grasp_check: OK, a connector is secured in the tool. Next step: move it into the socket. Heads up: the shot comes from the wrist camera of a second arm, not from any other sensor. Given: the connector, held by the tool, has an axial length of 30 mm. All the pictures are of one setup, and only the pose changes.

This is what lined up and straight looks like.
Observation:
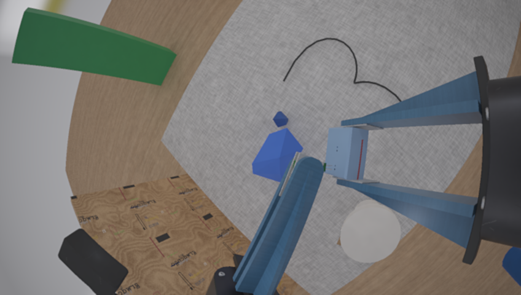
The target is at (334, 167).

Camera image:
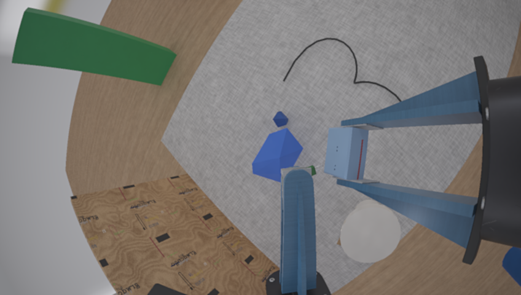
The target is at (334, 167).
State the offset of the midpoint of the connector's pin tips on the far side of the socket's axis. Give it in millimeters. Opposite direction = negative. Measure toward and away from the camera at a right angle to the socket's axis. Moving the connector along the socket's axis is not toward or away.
3.3

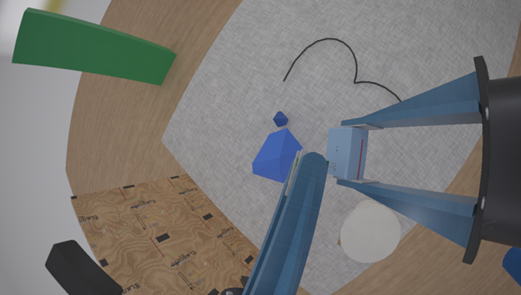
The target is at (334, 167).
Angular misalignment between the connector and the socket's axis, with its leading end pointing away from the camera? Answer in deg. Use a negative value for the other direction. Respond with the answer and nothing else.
-0.4
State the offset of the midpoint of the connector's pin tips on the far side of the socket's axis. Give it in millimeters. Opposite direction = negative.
-0.2

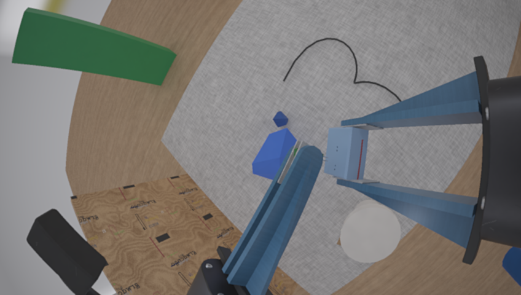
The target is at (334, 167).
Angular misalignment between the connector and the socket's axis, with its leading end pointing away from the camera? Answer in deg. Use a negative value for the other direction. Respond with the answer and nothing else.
9.7
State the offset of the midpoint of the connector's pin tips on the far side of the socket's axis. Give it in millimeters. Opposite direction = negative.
6.0

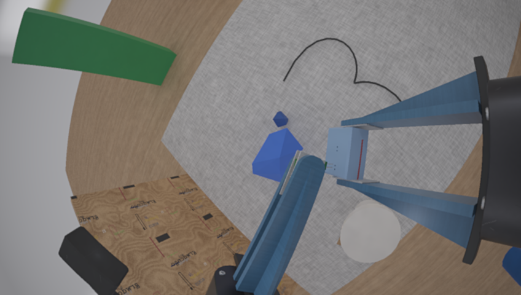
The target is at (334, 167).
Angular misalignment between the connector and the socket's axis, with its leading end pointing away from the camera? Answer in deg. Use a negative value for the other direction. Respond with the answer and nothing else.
1.4
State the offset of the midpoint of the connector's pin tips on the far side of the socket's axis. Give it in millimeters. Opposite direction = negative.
-0.1

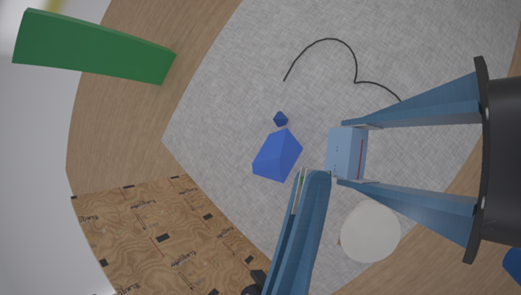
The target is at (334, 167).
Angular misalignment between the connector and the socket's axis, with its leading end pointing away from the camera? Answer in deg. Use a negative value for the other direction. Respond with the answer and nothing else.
7.4
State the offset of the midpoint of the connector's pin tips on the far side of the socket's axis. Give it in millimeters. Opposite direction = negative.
-2.7

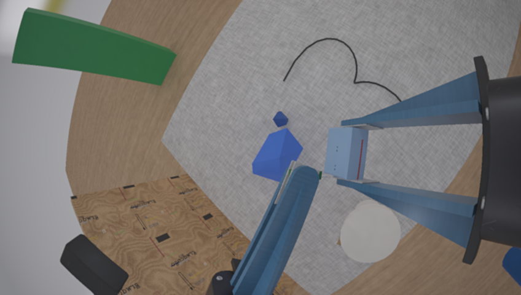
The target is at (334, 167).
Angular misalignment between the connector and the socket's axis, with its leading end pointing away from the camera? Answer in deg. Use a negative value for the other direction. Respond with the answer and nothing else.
-1.7
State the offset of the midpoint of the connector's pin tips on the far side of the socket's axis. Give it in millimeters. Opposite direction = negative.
2.3

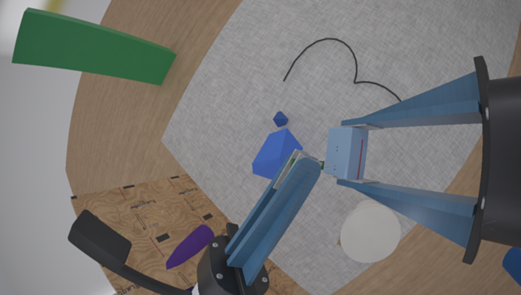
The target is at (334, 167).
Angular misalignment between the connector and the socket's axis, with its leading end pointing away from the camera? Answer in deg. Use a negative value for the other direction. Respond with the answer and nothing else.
-2.5
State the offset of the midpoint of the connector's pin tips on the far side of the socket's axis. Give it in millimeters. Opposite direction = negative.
-0.1
